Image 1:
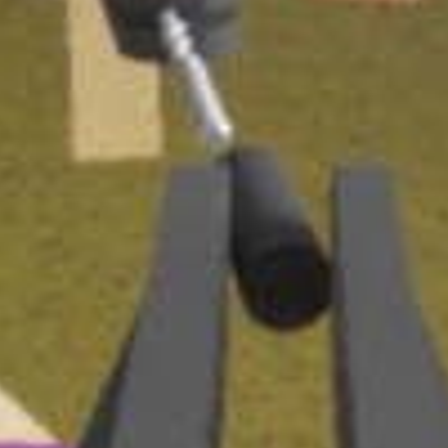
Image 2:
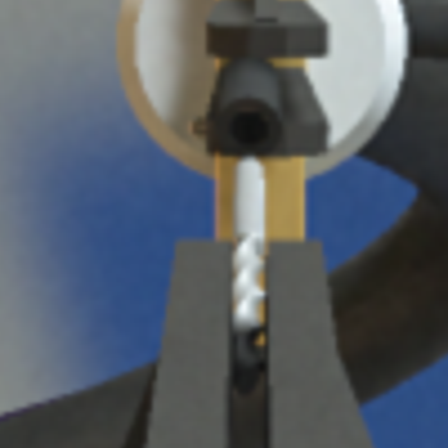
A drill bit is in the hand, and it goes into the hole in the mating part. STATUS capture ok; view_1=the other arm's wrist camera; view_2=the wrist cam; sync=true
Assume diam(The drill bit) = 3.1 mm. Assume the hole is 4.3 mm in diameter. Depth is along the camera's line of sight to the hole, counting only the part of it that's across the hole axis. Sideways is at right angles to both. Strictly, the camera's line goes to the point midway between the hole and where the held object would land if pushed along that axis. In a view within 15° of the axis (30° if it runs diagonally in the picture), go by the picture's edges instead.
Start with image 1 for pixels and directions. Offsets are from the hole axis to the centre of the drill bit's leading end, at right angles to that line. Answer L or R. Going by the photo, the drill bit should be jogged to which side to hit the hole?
R

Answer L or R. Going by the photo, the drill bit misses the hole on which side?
L

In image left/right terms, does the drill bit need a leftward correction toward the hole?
No
